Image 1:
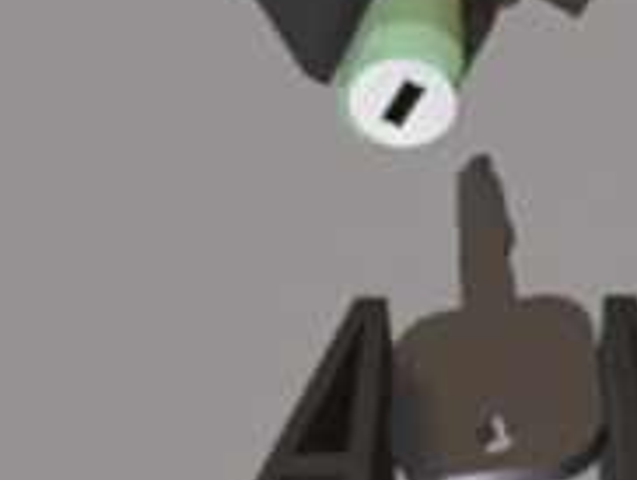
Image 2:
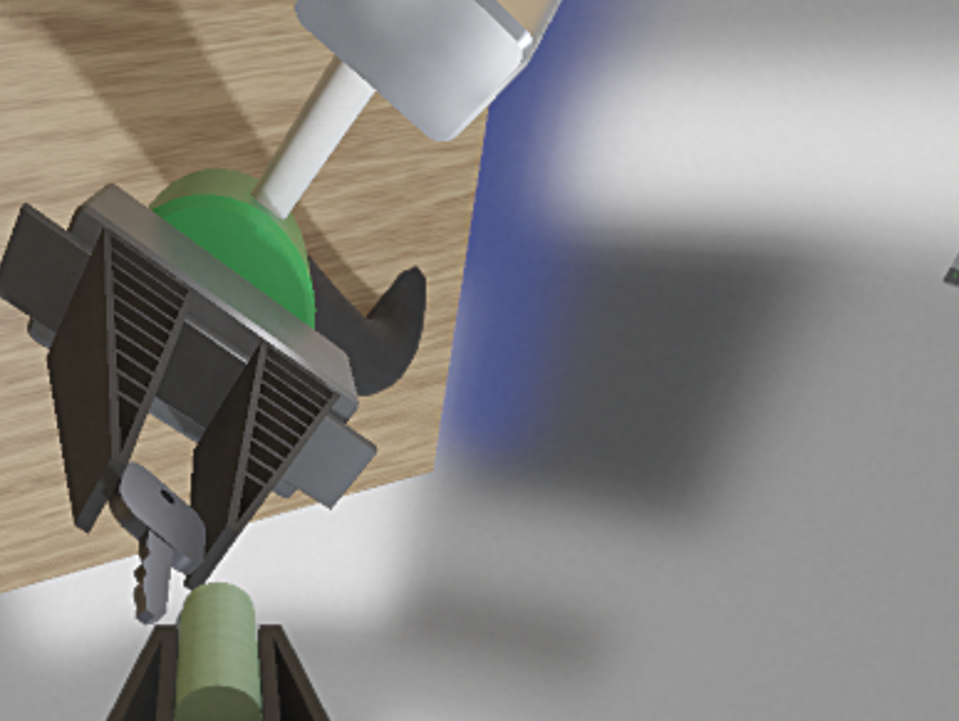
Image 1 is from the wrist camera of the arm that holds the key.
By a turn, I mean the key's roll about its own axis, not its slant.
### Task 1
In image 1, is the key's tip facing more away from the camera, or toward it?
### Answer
Away
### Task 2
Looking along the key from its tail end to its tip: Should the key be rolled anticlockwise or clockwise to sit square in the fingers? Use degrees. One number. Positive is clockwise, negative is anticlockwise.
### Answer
11.3
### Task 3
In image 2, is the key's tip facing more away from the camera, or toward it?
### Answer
Toward
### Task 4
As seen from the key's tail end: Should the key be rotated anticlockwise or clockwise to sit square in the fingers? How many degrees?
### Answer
11.3° clockwise
